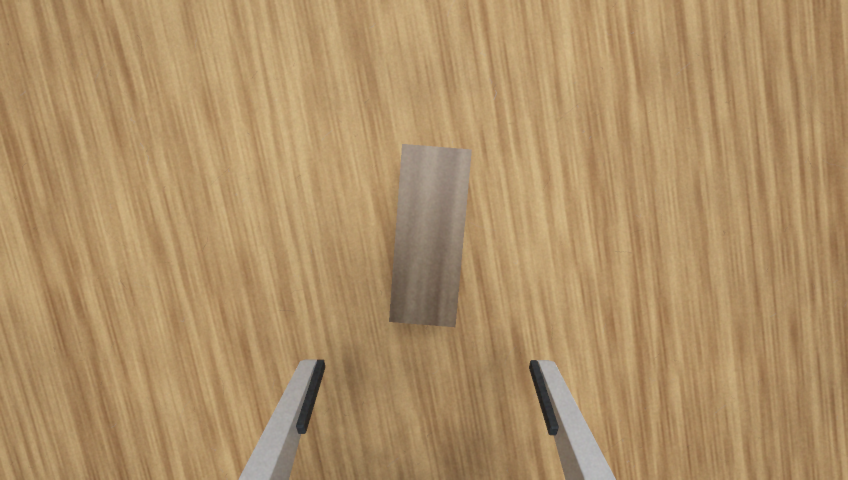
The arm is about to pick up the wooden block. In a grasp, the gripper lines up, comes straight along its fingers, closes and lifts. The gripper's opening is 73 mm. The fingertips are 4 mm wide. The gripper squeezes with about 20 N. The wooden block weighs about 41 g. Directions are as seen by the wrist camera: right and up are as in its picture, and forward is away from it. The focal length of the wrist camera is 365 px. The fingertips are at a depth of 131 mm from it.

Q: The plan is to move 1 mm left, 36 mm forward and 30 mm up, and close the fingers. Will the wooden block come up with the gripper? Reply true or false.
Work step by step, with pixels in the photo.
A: Open fingertips: (344, 271) and (504, 271)
Their height above the table: 13 mm
Way in: clear.
The fingers overlap it by 27 mm from their tips.
Width at the pads: 27 mm
Once gripped, the pads press on it head-on.
Weight: about 41 g
Center of mass: (429, 234)
The pads can hold that.
Answer: true

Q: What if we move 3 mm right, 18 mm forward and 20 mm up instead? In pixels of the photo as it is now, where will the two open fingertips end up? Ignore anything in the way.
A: (343, 299) and (522, 299)

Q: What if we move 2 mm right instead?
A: (331, 362) and (535, 363)

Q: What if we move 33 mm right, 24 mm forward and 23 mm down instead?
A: (419, 398) and (591, 398)
